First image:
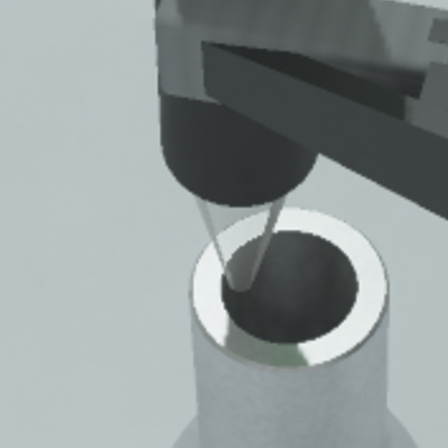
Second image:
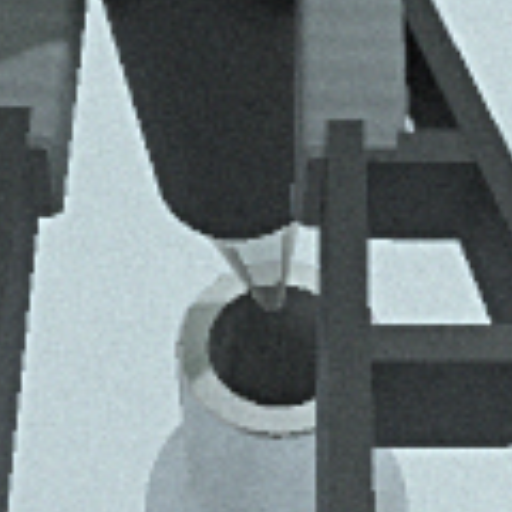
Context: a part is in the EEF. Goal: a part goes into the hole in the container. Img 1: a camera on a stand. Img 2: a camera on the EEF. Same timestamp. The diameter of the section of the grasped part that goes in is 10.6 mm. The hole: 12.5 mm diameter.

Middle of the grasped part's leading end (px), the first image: (240, 281)
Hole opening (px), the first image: (289, 286)
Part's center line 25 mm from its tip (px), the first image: (240, 132)
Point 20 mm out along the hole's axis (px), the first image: (285, 147)
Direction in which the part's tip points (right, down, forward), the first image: [-0.02, 0.58, 0.82]
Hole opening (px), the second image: (278, 344)
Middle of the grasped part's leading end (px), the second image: (271, 301)
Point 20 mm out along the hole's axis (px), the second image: (280, 226)
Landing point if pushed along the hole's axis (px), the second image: (271, 302)
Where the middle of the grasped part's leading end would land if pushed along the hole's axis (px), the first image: (240, 283)
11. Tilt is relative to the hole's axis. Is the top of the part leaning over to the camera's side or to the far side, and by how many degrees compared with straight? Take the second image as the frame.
To the camera's side, 3 degrees.
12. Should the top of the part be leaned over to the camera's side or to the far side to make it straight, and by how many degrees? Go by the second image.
To the far side, 3 degrees.
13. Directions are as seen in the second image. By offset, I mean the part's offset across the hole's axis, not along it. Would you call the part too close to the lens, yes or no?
No
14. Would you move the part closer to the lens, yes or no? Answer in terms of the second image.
Yes
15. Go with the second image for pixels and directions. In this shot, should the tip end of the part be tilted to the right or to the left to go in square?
It should be tilted to the left.
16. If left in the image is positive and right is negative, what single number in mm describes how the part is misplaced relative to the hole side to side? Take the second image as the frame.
+1 mm
